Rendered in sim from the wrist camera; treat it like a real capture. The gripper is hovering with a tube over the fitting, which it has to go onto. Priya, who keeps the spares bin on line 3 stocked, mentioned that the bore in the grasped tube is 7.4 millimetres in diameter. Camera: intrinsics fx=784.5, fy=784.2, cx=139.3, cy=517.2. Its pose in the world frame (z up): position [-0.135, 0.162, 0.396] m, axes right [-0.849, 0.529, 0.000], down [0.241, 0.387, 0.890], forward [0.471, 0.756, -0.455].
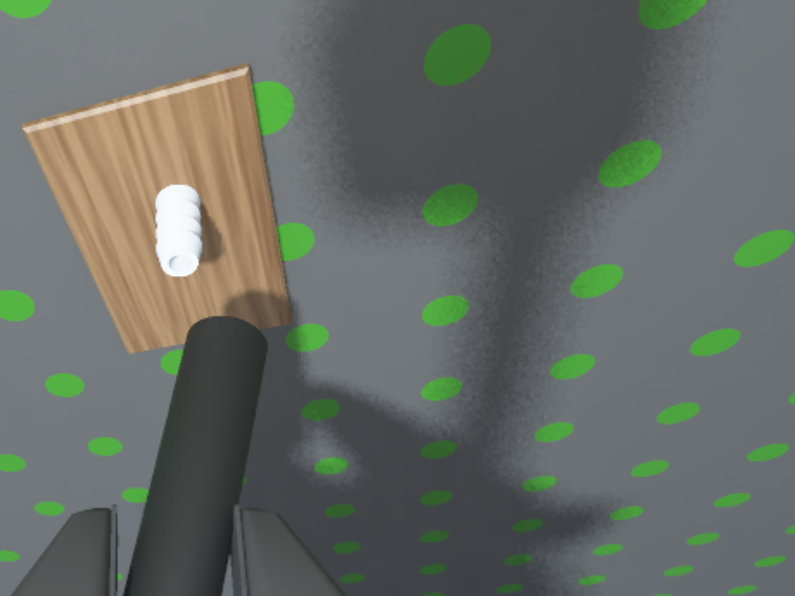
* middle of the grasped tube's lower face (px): (227, 342)
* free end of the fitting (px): (179, 263)
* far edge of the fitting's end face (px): (180, 276)
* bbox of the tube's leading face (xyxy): [187, 314, 268, 368]
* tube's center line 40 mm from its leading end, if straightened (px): (242, 580)
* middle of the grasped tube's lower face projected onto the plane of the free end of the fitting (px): (225, 309)
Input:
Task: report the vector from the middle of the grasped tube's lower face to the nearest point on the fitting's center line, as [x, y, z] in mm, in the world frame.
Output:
[1.3, -12.5, 0.0]
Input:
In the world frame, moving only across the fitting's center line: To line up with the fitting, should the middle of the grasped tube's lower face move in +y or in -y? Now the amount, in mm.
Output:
-y, 12.5 mm
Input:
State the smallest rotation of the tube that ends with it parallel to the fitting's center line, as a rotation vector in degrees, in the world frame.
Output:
[-6, -11, 0]
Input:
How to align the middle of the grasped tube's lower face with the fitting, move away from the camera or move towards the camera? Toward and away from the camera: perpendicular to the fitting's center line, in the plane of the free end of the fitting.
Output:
towards
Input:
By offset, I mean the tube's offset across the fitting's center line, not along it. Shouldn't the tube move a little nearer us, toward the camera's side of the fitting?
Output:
Yes
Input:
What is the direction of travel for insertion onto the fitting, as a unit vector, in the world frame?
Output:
[0.00, 0.00, -1.00]
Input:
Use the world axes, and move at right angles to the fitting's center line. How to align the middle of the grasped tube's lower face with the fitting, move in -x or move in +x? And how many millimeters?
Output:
+x, 1.3 mm
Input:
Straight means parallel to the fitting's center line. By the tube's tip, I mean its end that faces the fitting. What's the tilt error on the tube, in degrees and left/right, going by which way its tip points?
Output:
13° right
